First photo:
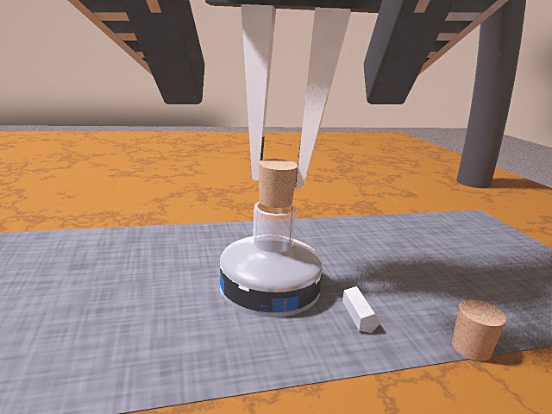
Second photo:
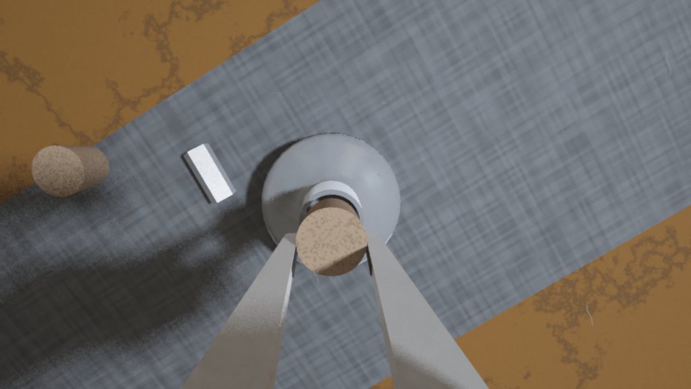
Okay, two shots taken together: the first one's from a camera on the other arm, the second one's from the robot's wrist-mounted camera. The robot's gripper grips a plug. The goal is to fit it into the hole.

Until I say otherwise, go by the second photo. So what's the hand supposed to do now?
It's lined up and straight, so slide it straight in.
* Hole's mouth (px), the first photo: (275, 206)
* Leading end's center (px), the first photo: (275, 201)
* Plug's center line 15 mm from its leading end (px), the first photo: (277, 182)
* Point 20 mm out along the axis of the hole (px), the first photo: (276, 181)
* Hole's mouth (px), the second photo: (331, 222)
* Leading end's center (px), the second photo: (331, 224)
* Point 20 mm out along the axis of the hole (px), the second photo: (331, 233)
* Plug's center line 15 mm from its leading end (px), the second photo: (331, 232)
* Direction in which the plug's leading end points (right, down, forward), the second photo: [-0.03, -0.17, 0.98]
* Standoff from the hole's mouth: 4.1 mm
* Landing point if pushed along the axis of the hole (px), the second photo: (331, 222)
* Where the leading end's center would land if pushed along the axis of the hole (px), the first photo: (275, 206)
